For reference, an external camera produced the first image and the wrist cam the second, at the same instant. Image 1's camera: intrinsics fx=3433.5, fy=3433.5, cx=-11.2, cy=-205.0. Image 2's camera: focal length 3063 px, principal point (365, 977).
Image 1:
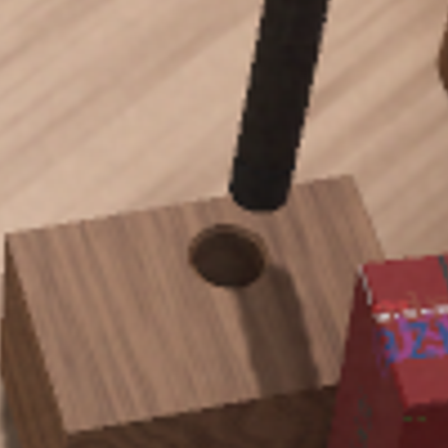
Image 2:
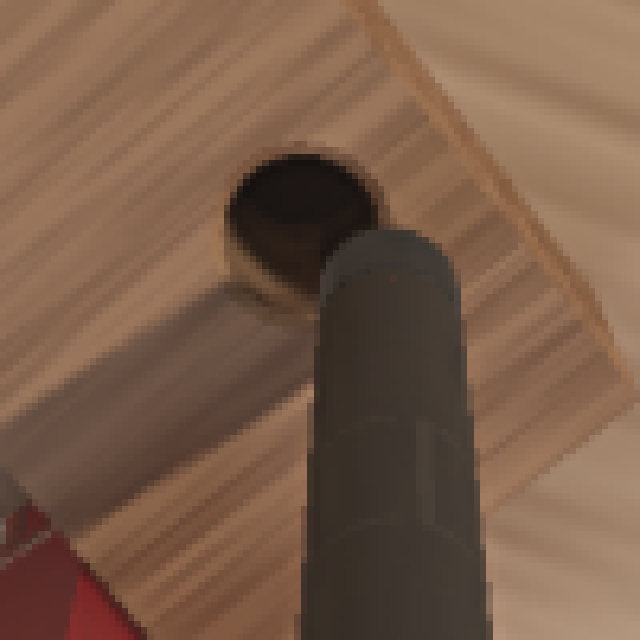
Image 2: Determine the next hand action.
Swing the held piece's tail end 3 deg toward the top of the picture, pivoting on its leading end. Shift the held piece 6 mm left and 2 mm toward the top of the picture. Then push it straight in.
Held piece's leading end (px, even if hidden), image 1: (258, 192)
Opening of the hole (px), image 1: (228, 256)
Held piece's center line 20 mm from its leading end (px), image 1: (274, 115)
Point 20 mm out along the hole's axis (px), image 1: (238, 176)
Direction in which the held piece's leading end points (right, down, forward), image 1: [-0.06, 0.68, 0.73]
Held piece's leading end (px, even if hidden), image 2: (389, 294)
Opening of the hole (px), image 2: (301, 237)
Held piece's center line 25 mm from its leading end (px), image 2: (391, 403)
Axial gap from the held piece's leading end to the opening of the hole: 10 mm
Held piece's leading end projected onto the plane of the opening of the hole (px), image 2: (384, 262)
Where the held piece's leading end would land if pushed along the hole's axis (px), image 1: (252, 234)
